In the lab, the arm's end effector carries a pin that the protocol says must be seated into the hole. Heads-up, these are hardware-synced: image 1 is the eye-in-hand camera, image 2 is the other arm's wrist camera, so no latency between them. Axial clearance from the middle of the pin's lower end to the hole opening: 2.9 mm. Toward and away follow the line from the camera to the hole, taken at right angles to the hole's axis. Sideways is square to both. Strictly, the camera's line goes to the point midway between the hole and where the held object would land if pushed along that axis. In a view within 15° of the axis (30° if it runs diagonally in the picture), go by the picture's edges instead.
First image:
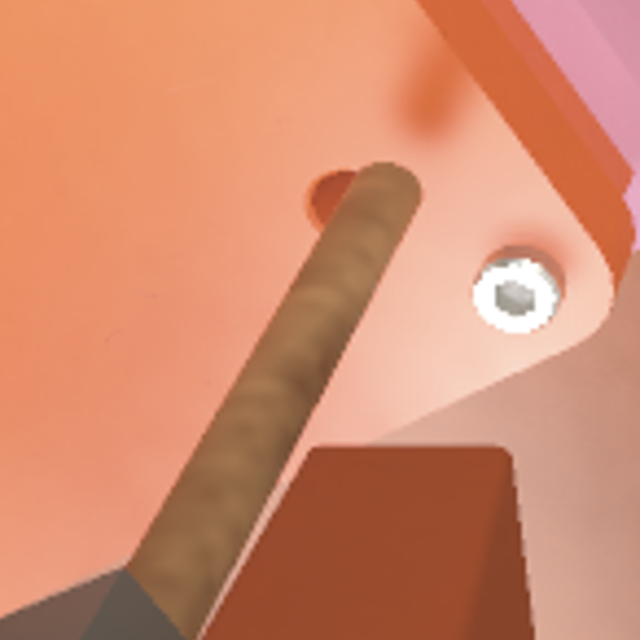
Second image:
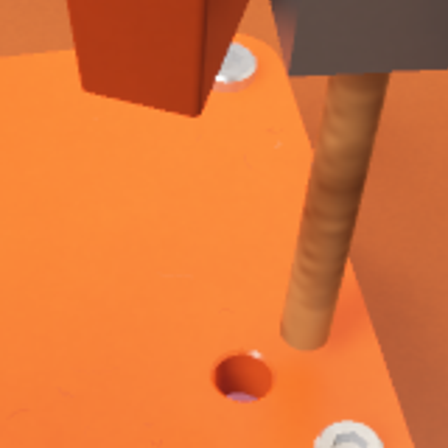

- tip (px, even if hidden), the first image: (389, 186)
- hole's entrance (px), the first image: (349, 208)
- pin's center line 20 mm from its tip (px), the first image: (253, 435)
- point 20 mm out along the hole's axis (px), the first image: (191, 443)
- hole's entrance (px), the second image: (243, 375)
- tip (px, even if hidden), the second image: (304, 334)
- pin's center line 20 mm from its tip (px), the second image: (339, 169)
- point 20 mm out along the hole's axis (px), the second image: (261, 209)
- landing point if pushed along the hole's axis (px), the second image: (300, 356)
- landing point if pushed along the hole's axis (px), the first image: (407, 159)
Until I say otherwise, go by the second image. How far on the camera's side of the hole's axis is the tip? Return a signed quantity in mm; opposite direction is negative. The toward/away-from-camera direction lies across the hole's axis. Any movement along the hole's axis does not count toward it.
-2.8
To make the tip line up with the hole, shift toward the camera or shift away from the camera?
toward
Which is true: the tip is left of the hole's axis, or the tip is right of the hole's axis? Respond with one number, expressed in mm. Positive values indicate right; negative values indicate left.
4.5
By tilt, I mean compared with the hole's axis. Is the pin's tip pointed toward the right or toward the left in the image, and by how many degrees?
Toward the left, 2°
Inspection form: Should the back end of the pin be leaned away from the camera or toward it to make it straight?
The back end should be leaned 2° away from the camera.
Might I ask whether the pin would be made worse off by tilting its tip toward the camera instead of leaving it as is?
No
